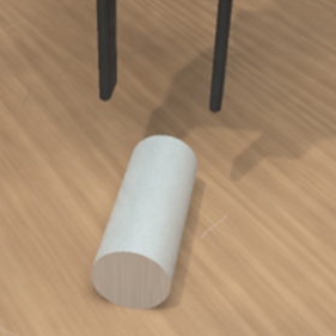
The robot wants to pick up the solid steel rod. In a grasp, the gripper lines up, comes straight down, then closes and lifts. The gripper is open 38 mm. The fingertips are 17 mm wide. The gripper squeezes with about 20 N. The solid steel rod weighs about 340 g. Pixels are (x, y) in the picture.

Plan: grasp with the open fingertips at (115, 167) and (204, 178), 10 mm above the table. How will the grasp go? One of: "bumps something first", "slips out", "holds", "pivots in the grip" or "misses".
holds
